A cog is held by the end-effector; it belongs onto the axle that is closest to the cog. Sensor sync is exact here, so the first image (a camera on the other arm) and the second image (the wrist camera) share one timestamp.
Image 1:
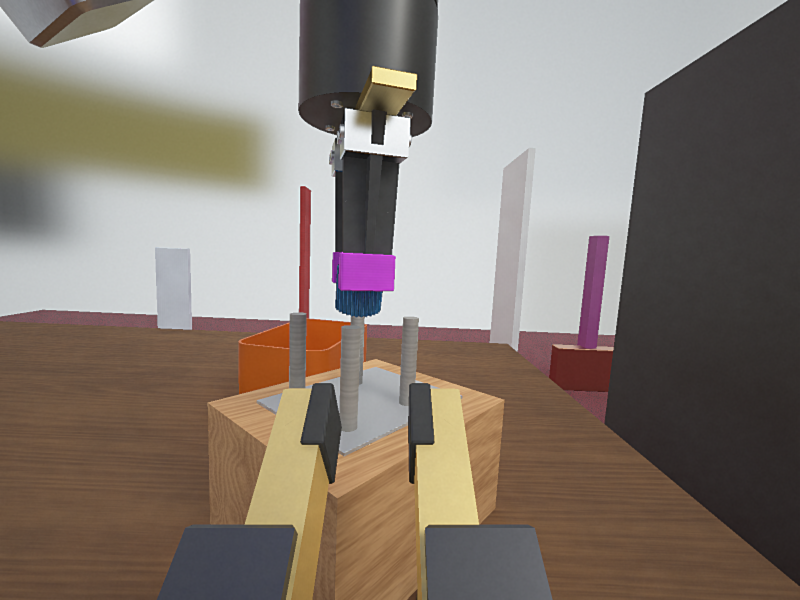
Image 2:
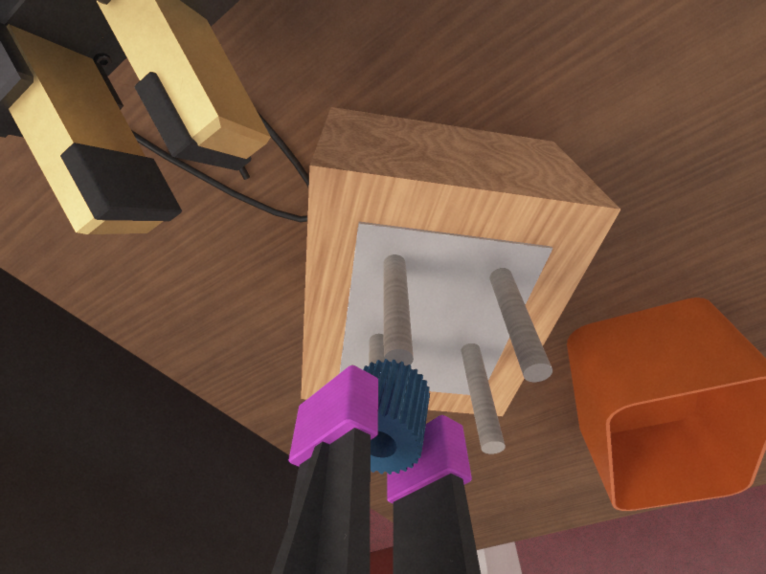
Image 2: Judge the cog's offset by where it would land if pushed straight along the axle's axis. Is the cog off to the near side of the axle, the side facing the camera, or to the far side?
far
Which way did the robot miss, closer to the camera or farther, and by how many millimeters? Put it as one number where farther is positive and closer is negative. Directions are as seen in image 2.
+2.4 mm
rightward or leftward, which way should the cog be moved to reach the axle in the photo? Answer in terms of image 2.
rightward
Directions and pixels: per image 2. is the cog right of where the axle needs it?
no
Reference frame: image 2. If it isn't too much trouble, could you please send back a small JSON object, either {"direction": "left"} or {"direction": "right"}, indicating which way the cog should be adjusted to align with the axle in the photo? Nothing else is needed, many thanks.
{"direction": "right"}
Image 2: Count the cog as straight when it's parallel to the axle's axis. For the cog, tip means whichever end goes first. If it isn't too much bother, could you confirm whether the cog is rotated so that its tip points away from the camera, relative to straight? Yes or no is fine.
Yes
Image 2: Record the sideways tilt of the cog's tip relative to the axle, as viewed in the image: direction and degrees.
Right, 11°
